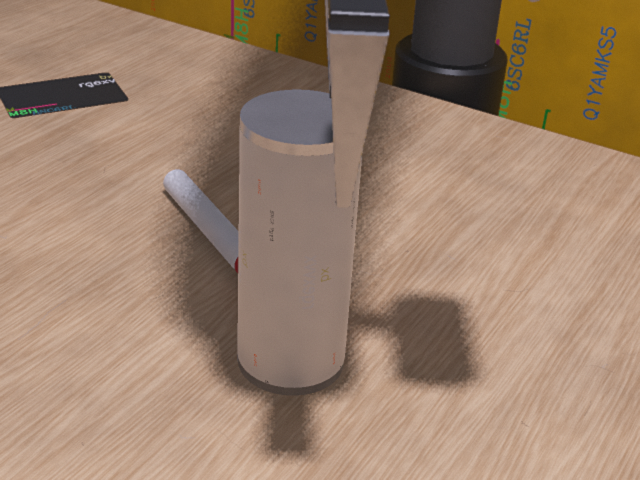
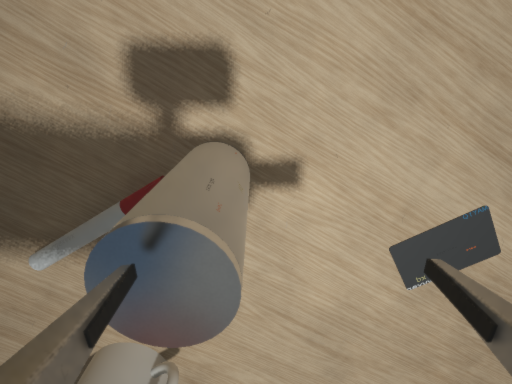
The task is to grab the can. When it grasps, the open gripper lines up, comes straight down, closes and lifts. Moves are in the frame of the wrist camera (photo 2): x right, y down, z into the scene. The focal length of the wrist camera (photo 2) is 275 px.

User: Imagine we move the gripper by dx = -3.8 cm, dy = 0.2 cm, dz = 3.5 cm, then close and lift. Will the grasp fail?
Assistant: No.

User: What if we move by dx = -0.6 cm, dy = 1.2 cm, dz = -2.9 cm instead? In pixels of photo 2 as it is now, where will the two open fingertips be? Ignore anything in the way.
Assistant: (37, 374) and (486, 368)

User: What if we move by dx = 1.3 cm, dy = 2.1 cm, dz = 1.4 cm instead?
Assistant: (189, 317) and (437, 313)

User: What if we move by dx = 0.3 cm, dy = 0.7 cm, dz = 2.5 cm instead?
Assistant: (172, 269) and (393, 265)
